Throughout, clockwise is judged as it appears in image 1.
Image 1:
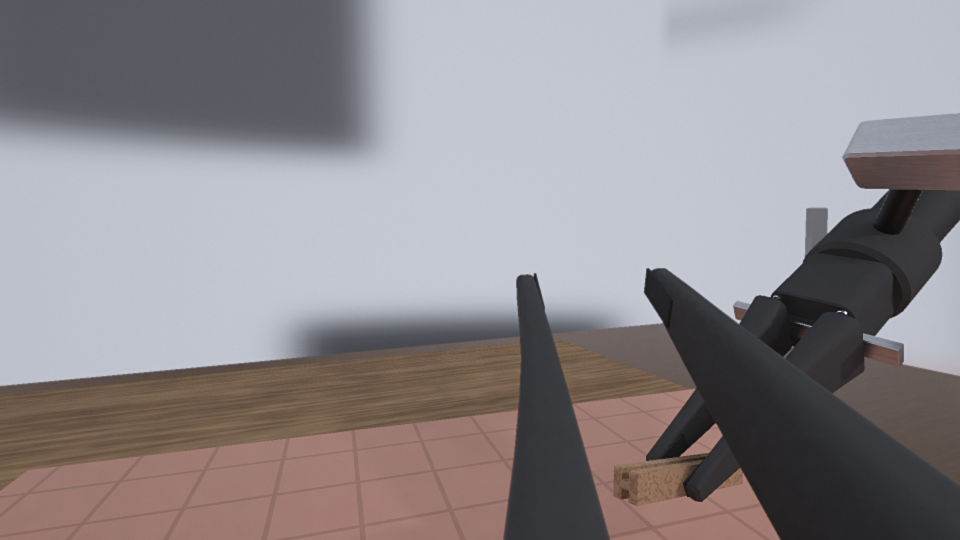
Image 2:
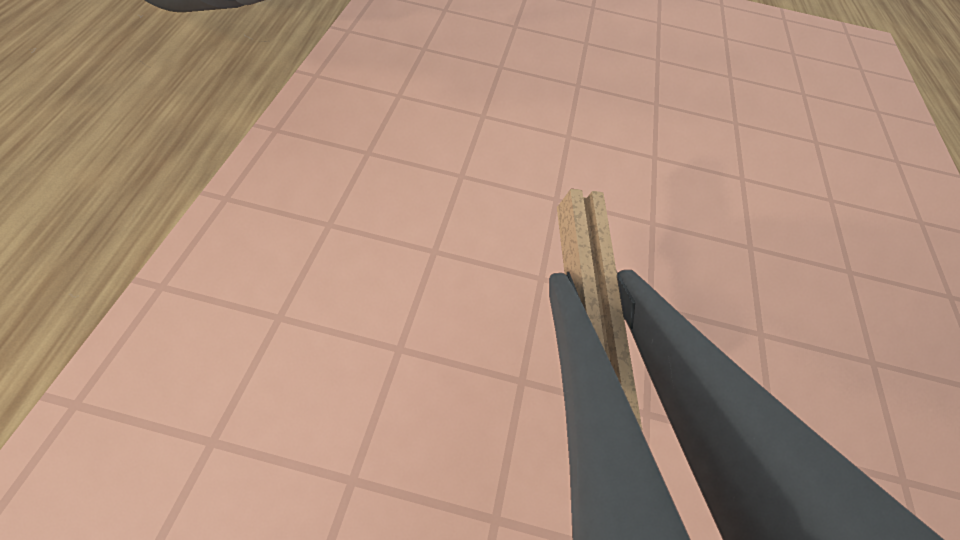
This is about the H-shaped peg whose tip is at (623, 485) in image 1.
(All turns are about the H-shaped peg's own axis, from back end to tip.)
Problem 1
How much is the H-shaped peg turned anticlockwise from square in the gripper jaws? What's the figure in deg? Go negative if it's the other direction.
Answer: 15
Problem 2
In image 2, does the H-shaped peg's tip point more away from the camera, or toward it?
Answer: away
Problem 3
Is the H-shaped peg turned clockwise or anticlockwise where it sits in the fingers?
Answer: anticlockwise
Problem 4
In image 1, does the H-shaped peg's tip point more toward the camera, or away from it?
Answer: toward
